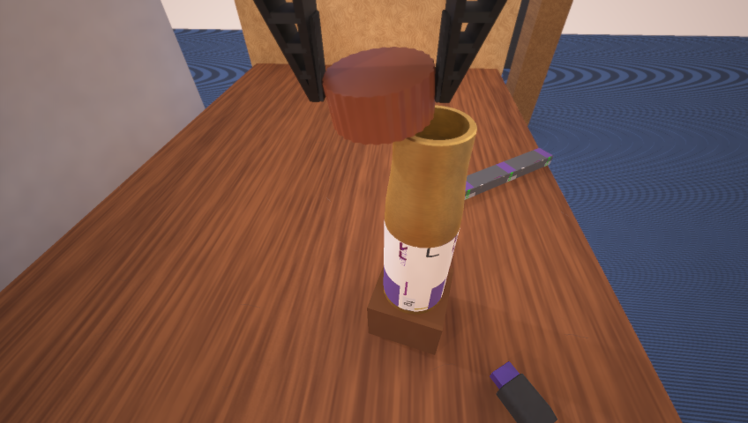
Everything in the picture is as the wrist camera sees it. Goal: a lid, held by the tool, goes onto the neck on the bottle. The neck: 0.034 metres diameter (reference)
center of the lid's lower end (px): (382, 114)
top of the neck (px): (434, 122)
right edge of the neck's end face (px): (475, 124)
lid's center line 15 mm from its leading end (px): (378, 78)
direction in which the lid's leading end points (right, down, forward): [0.13, 0.67, 0.73]
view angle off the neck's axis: 63 degrees
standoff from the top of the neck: 3.0 mm
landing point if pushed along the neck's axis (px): (382, 121)
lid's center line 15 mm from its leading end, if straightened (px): (383, 76)

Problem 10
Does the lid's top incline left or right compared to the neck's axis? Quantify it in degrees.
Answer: left, 6 degrees

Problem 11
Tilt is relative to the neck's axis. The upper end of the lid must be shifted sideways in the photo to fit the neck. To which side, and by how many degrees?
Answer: Right, 6°

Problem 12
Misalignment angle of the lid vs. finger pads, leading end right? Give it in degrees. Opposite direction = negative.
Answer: 7

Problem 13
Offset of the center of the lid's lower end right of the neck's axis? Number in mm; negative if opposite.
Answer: -21.3

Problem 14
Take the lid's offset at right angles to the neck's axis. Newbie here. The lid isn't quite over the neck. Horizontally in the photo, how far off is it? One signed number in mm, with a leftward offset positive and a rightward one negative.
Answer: +21.3 mm

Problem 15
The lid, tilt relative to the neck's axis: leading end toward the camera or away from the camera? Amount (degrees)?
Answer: away, 5 degrees

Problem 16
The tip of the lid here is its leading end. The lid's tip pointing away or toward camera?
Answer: away
